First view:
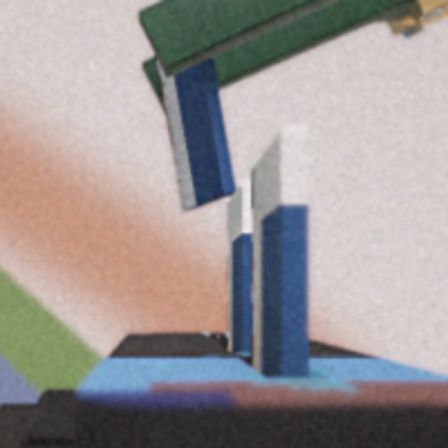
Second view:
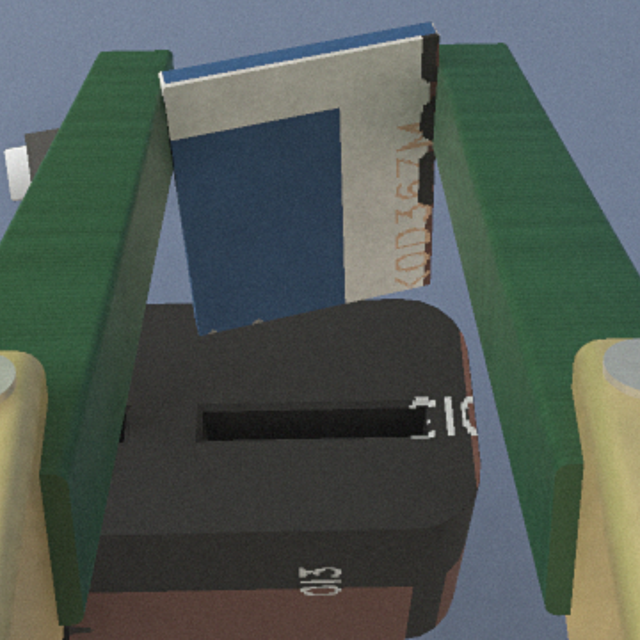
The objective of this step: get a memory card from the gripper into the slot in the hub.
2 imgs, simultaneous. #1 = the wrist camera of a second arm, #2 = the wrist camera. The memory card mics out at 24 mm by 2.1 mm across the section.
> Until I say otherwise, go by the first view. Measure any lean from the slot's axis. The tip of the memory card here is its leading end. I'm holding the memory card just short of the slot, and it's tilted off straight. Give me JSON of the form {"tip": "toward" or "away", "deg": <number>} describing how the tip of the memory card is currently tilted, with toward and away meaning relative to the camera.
{"tip": "away", "deg": 2}
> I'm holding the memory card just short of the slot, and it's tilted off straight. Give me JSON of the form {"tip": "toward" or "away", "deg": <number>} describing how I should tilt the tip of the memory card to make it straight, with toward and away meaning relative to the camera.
{"tip": "toward", "deg": 2}
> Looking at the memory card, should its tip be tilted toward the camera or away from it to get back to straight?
toward
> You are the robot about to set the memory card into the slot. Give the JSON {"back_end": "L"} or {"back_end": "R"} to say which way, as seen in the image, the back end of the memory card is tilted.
{"back_end": "L"}
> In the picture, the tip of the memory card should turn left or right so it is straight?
left
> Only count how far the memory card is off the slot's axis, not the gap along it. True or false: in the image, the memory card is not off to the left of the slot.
False
